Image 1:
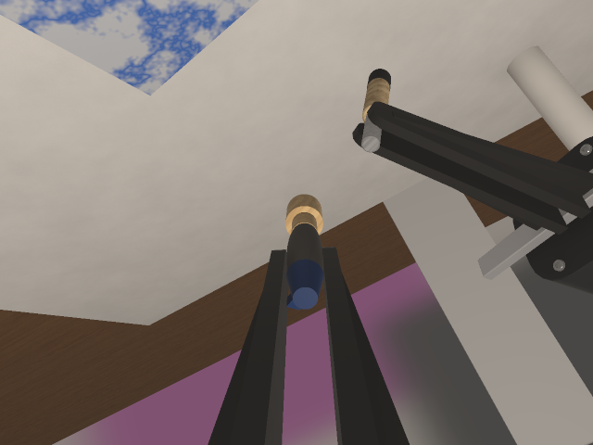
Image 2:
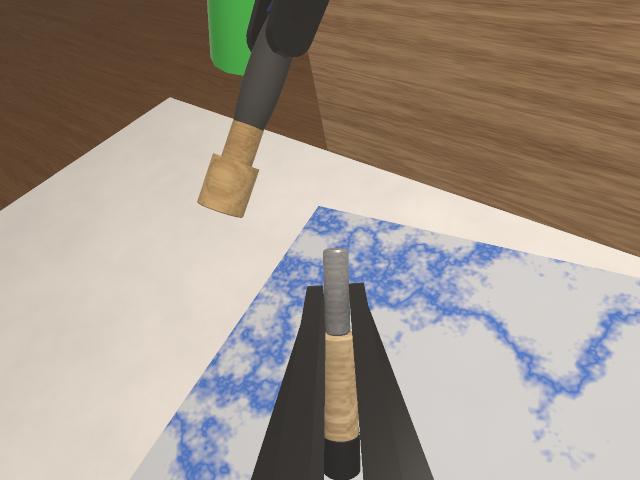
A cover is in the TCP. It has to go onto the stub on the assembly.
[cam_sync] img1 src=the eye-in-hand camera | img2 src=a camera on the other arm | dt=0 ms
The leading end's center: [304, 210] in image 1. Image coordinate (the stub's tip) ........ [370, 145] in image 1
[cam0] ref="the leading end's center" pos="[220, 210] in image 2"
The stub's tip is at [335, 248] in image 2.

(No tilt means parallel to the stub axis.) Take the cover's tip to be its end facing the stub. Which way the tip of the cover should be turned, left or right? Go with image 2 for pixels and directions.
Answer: It should be turned to the right.

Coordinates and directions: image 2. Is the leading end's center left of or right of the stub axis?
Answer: Left

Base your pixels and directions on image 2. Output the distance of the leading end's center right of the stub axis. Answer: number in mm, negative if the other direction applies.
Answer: -28.8

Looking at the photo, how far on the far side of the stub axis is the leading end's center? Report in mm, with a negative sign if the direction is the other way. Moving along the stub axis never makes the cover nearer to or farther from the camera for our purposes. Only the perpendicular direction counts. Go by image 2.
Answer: 11.8

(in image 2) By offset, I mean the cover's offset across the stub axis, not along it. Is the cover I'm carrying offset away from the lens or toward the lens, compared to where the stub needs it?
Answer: It's offset away from the lens.

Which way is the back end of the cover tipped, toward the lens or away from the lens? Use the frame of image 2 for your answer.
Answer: Toward the lens

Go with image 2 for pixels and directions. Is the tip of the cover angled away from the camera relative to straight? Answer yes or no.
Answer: yes
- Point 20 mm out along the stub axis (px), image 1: [365, 178]
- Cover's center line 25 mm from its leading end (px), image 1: [304, 237]
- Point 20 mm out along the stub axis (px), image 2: [333, 166]
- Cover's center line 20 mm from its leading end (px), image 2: [244, 137]
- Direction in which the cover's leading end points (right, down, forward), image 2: [-0.34, 0.94, 0.09]
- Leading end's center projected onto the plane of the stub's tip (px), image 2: [221, 249]
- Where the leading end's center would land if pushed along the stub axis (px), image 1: [309, 193]

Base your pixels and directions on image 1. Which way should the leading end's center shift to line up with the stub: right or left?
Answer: Right

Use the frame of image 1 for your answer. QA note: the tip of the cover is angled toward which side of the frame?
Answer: Left

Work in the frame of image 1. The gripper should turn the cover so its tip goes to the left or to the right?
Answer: So the tip goes to the right.
